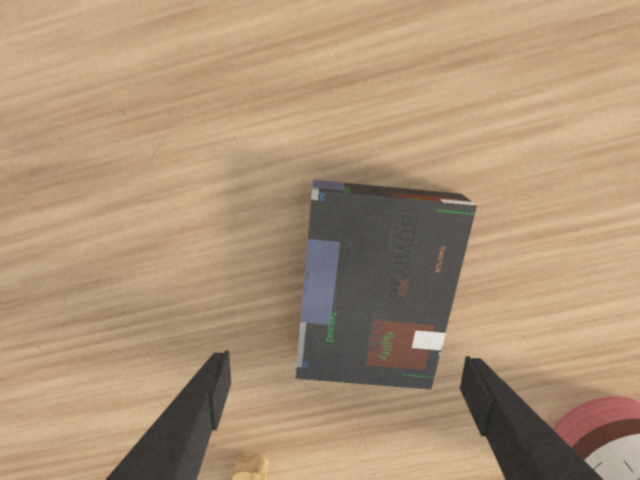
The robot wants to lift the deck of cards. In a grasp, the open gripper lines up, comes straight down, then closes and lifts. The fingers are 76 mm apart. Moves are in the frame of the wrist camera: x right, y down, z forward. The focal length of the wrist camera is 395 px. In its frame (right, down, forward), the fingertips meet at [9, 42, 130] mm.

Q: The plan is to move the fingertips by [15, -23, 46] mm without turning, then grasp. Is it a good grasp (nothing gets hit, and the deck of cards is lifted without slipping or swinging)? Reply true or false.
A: true

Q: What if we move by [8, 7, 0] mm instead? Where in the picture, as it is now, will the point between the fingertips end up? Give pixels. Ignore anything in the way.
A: [371, 389]

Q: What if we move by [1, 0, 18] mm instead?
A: [345, 353]

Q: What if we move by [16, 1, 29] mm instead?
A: [381, 348]

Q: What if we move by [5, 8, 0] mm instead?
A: [361, 395]
